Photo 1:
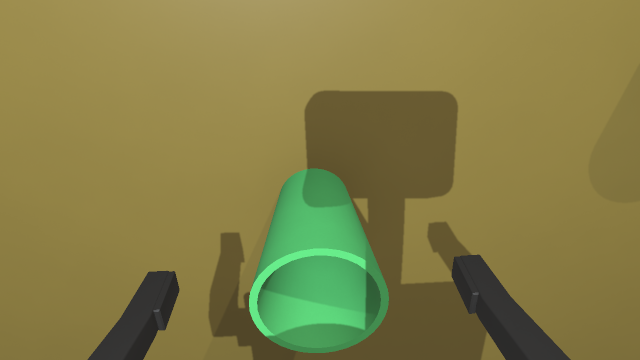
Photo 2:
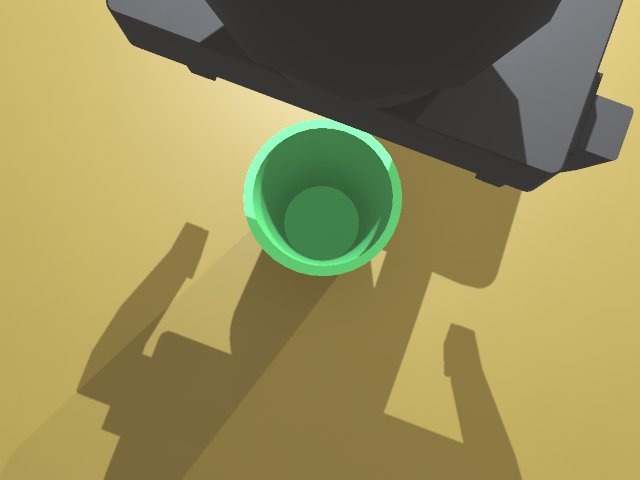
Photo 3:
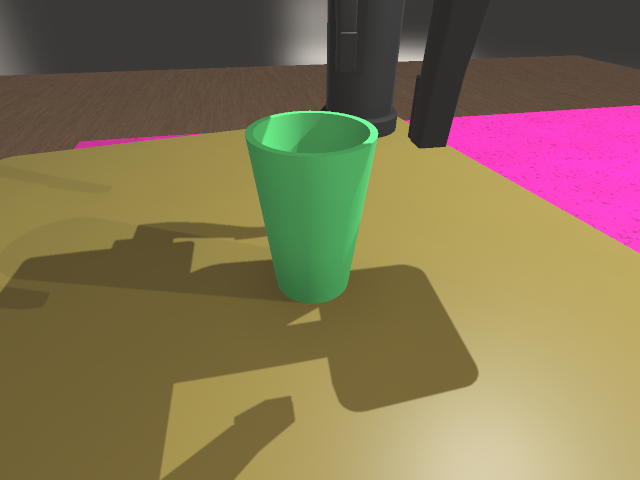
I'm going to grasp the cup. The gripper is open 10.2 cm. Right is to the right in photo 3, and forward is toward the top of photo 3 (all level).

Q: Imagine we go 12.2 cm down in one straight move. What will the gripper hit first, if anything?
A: The table
